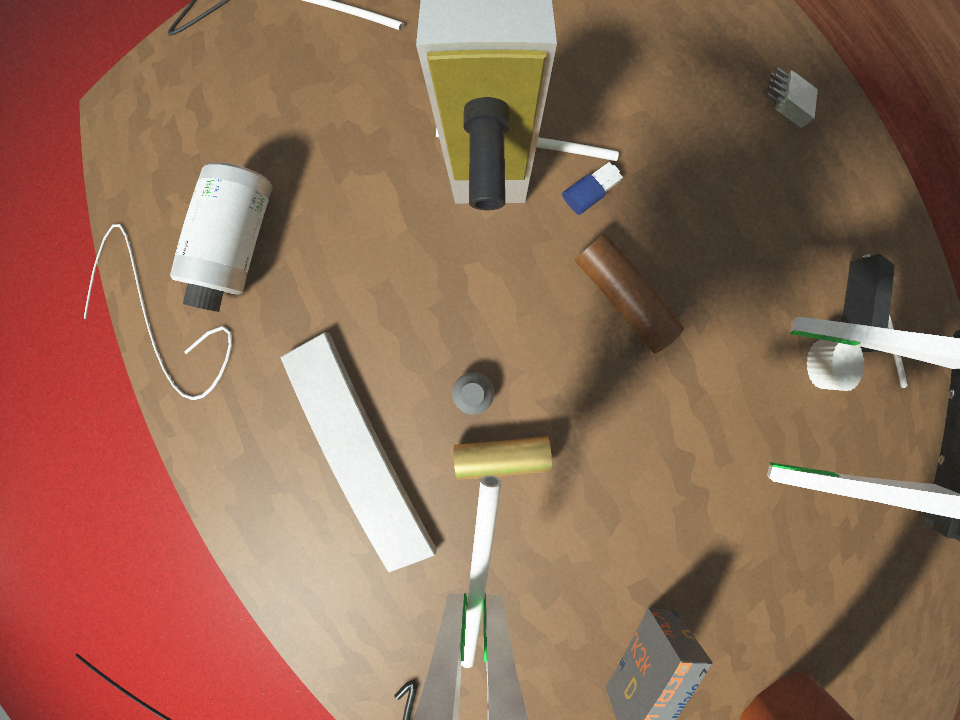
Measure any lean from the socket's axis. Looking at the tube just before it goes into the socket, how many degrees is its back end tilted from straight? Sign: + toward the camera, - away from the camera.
-20°
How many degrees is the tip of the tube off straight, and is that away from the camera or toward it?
20°, toward the camera
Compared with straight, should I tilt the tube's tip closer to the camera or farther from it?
Farther from the camera.
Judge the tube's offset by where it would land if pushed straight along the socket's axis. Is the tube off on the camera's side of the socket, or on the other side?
the camera's side
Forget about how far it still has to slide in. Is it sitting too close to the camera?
Yes
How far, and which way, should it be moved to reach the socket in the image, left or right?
1 mm left
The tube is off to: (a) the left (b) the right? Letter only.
b
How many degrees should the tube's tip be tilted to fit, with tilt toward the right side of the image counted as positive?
-5°
